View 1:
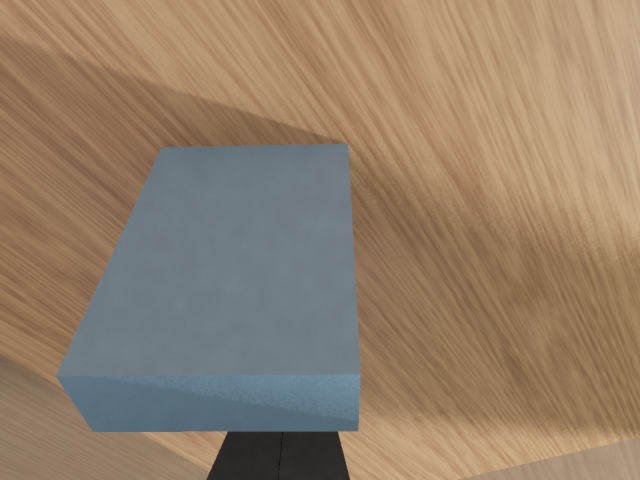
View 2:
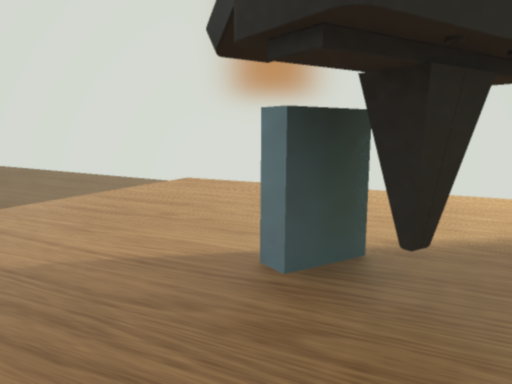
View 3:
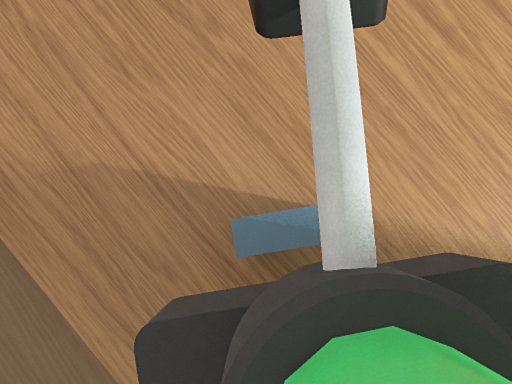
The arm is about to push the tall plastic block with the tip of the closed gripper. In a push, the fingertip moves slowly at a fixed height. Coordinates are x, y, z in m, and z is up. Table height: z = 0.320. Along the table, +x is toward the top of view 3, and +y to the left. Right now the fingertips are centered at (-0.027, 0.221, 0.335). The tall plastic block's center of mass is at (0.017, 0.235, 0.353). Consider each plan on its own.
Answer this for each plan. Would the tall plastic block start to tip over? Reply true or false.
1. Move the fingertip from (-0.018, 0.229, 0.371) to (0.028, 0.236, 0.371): true
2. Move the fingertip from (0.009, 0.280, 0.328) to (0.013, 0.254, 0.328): false
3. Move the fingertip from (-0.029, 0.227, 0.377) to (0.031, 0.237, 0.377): true
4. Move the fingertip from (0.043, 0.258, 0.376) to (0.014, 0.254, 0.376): true
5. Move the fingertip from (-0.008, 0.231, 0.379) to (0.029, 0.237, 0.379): true
